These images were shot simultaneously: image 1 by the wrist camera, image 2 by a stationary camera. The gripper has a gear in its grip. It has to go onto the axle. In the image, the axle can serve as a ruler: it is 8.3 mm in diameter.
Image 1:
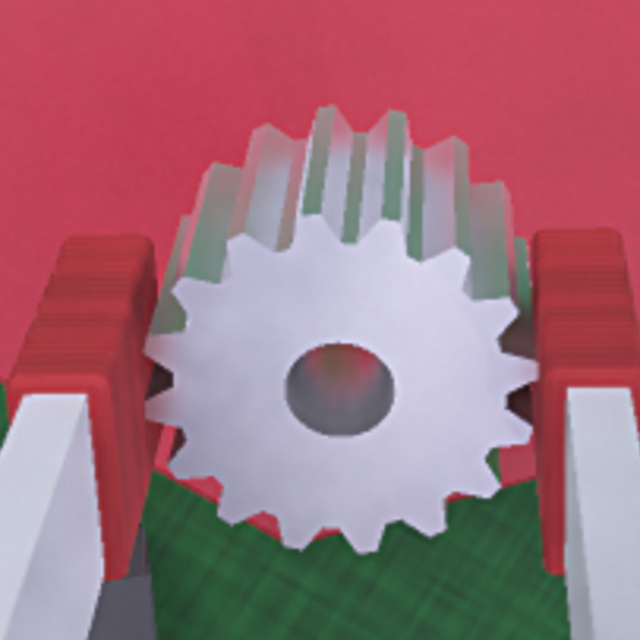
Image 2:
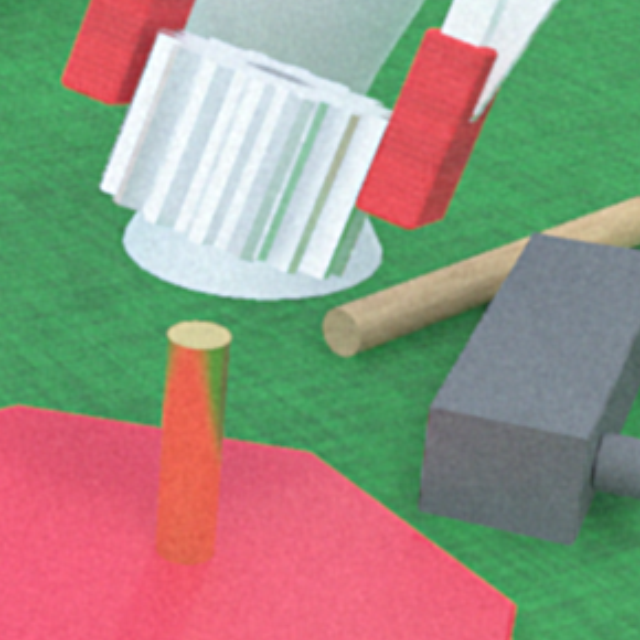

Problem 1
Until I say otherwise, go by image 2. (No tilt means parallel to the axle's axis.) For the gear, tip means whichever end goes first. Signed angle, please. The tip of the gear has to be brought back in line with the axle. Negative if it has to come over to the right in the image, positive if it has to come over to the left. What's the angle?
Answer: -17°

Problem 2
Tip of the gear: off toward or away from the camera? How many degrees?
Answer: Toward, 13°

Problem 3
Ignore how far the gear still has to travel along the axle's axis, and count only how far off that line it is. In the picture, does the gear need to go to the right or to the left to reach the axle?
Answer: It needs to go to the left.

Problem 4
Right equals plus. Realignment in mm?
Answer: -1.7 mm

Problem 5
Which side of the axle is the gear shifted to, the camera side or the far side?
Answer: The camera side, 11.3 mm.
